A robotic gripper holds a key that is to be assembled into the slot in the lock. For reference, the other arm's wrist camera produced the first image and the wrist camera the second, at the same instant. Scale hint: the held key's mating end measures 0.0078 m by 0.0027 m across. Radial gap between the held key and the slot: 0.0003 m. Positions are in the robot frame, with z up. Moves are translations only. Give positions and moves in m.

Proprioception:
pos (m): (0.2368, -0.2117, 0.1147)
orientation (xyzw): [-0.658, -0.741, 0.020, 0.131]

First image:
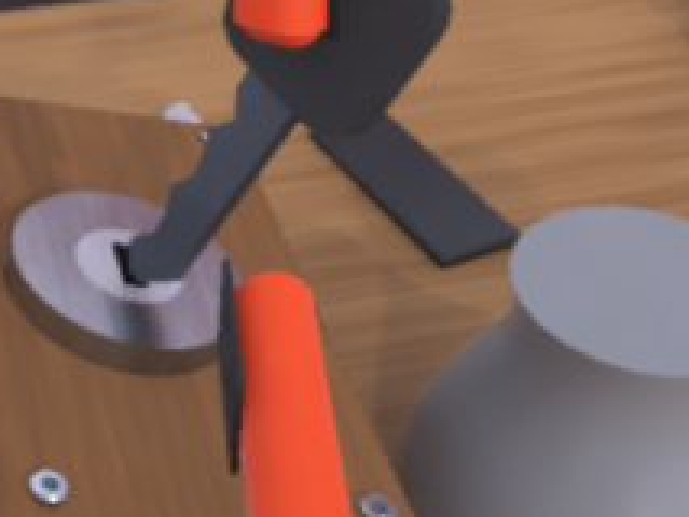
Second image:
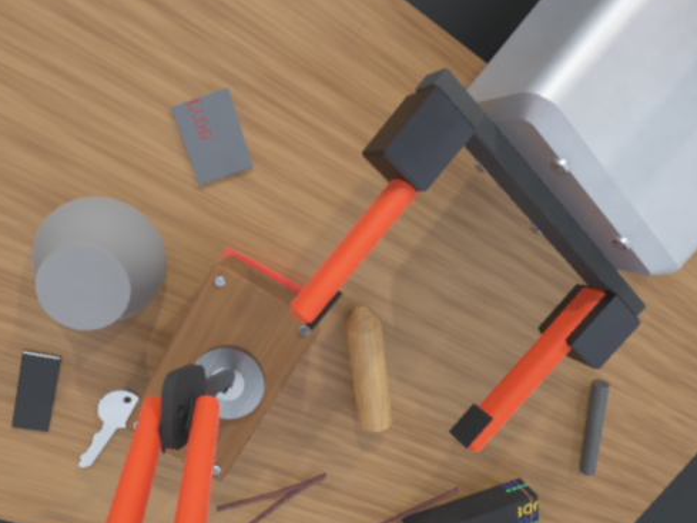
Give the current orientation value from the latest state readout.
[-0.658, -0.741, 0.020, 0.131]
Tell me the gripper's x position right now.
0.2368 m
